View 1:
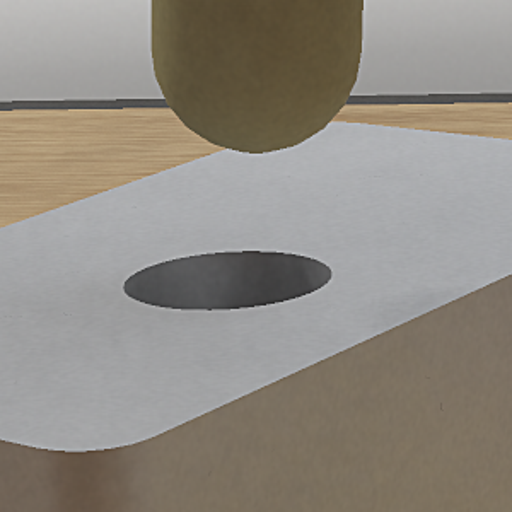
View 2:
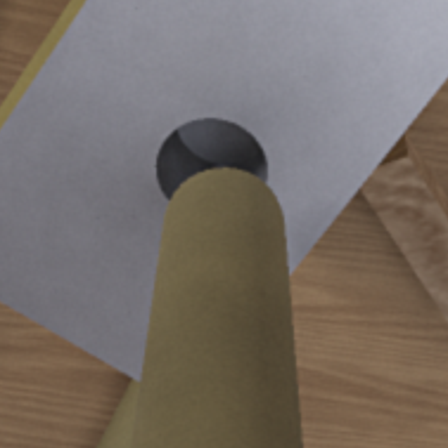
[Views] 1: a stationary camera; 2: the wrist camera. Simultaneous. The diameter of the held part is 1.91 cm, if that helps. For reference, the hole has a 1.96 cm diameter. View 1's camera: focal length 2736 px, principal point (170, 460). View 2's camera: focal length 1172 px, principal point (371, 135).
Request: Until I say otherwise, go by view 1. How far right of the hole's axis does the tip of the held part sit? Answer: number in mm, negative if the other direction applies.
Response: +3.3

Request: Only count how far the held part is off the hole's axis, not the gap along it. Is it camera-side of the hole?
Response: Yes.

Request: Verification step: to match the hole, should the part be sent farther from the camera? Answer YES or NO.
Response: YES

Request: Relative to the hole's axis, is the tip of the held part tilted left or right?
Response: left

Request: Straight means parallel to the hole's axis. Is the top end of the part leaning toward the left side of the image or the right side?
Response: Right side
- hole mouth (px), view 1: (227, 279)
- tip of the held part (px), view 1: (254, 148)
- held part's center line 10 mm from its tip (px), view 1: (256, 40)
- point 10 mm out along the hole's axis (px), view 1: (220, 175)
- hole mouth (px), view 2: (212, 170)
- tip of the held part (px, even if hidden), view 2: (225, 203)
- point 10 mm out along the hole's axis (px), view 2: (206, 193)
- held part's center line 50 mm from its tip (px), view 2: (220, 368)
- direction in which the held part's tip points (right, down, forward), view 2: [-0.10, -0.36, 0.93]
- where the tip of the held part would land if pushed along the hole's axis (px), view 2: (231, 173)
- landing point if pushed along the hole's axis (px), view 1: (262, 279)
